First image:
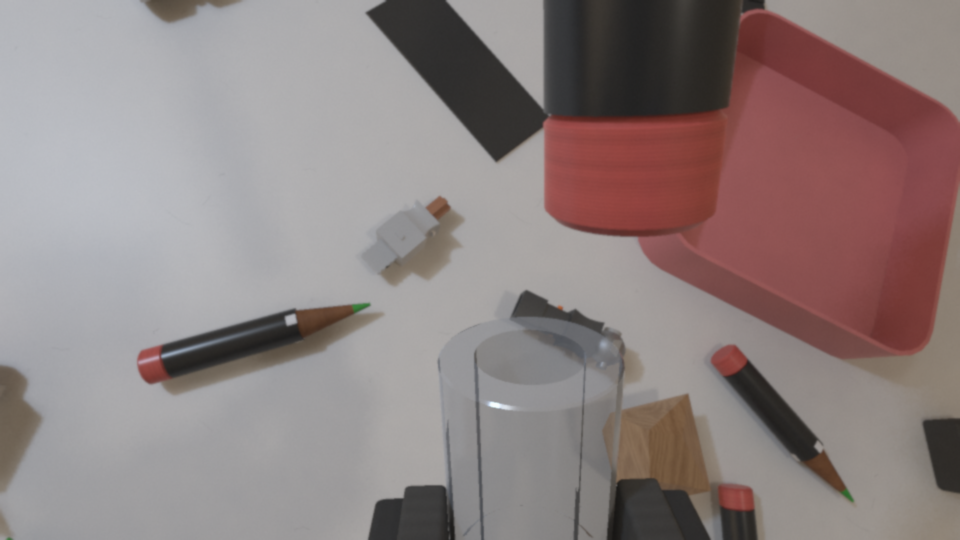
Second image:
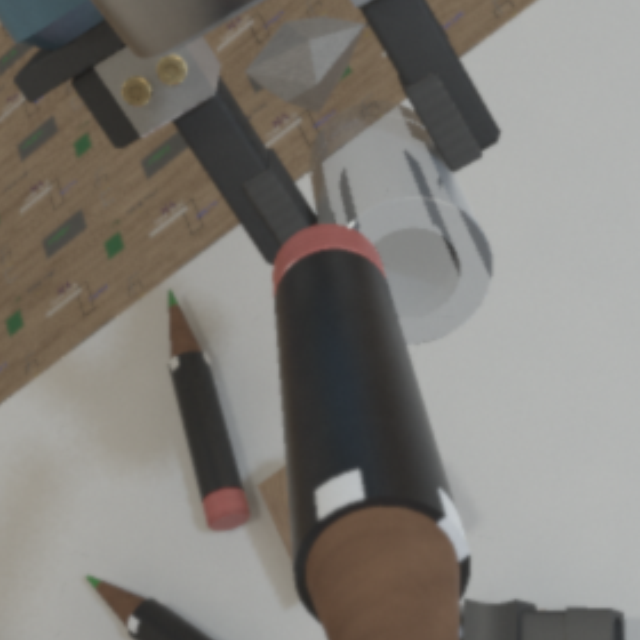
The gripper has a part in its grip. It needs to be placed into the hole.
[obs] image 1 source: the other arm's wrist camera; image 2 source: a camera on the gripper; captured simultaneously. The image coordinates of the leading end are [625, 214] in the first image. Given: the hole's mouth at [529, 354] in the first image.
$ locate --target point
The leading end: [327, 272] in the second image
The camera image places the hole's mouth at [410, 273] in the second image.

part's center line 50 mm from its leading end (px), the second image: [360, 451]
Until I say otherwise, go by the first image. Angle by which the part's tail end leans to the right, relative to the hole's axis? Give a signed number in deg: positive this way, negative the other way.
-1
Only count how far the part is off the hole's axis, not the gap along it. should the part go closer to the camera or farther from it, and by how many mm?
farther from the camera, 19.4 mm
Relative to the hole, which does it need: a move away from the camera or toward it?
away
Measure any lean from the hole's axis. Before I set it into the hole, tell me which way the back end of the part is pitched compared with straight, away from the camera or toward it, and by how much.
Toward the camera by 3°
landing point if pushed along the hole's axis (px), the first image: [610, 436]
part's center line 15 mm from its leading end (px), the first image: [634, 59]
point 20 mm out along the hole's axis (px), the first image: [529, 236]
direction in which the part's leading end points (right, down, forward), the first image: [0.05, 0.93, 0.37]
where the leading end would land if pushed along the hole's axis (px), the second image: [315, 202]
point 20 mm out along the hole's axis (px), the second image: [428, 327]
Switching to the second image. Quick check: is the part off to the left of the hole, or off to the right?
It's off to the left.
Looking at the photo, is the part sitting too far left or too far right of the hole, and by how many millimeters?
Too far left, 13.4 mm
